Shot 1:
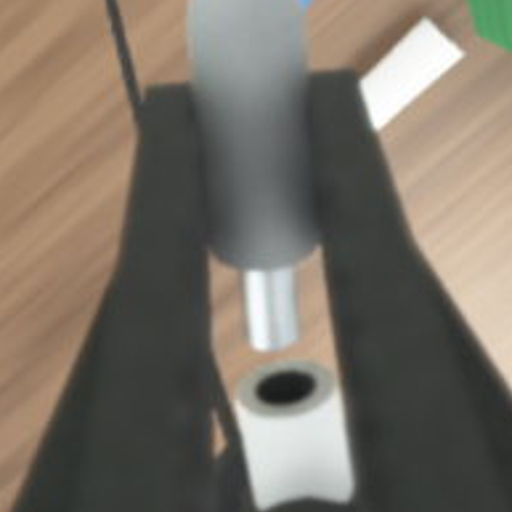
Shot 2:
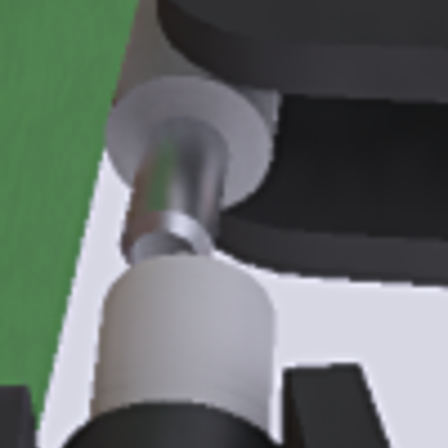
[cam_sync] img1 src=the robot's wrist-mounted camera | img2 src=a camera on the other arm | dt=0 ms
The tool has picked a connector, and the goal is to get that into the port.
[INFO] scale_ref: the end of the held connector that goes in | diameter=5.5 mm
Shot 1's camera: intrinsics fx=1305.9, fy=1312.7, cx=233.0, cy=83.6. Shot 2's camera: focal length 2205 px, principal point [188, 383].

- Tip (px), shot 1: [272, 339]
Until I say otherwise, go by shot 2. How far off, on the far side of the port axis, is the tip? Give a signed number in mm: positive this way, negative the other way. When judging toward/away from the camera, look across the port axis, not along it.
-0.3
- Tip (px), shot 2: [164, 256]
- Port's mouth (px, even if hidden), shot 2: [188, 317]
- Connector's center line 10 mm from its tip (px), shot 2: [185, 155]
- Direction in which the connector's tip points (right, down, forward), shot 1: [0.08, 0.91, 0.41]
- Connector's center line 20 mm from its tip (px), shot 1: [256, 156]
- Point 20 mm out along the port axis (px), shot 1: [252, 204]
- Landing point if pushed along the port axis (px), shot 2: [158, 311]
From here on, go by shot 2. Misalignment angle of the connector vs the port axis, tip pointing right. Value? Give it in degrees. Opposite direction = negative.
-4
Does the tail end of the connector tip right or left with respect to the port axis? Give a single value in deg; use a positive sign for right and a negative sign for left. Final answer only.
4
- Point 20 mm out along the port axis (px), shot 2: [207, 93]
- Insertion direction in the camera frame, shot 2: [-0.06, 0.73, -0.68]
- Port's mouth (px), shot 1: [285, 388]
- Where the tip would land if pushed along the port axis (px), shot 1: [279, 379]
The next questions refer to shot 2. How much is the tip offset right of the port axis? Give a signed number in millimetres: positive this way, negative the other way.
-1.7
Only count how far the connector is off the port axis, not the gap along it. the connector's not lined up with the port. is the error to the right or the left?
to the left
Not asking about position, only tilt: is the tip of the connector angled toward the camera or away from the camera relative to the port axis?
Toward
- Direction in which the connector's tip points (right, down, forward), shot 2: [-0.12, 0.67, -0.73]
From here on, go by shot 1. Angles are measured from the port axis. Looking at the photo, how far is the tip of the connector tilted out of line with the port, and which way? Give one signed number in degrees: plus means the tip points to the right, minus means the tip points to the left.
-4°
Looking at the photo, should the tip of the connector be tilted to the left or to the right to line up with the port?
To the right.
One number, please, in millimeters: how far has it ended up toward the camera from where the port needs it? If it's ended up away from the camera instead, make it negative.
-1.7 mm
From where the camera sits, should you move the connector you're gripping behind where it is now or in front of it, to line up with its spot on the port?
In front
